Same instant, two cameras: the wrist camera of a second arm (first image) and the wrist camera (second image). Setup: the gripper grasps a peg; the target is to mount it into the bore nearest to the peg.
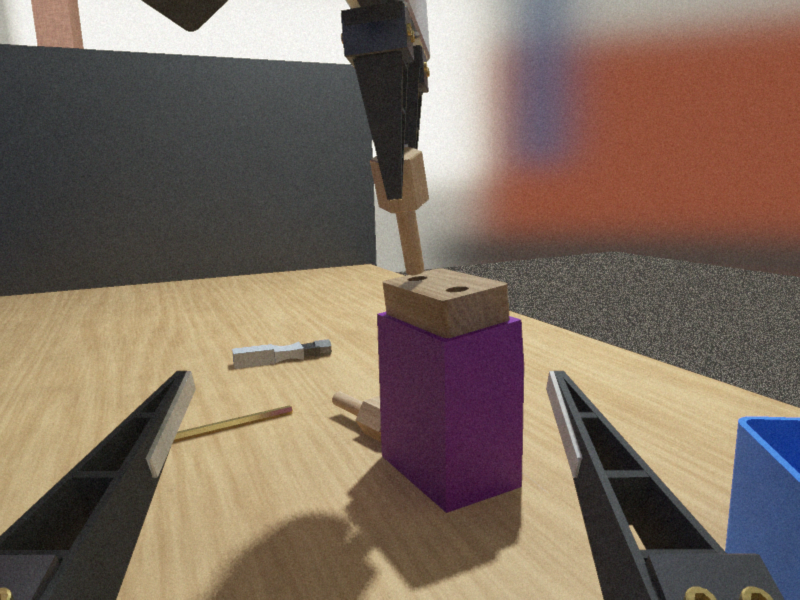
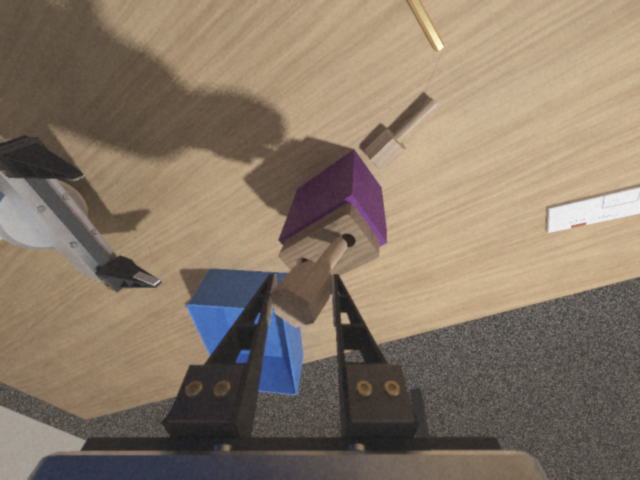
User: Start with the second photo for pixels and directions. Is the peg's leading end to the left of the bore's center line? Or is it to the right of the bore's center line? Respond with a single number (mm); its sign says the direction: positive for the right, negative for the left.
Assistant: -3.8
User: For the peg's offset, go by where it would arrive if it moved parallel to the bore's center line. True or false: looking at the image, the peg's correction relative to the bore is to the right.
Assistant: True
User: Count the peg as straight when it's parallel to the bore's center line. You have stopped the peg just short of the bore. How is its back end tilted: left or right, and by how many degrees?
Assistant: Left, 15°
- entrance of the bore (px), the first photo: (417, 278)
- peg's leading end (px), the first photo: (415, 270)
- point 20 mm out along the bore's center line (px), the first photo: (413, 238)
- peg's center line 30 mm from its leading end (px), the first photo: (405, 213)
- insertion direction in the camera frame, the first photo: [0.11, 0.96, 0.25]
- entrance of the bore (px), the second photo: (347, 240)
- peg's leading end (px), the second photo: (339, 244)
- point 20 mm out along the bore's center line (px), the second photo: (343, 260)
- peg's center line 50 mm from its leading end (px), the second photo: (298, 298)
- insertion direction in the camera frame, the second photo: [0.17, -0.54, 0.83]
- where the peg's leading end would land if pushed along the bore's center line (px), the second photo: (340, 240)
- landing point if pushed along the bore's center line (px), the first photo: (416, 280)
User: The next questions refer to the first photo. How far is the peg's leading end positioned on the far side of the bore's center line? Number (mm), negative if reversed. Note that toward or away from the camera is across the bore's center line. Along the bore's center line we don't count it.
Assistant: -3.8
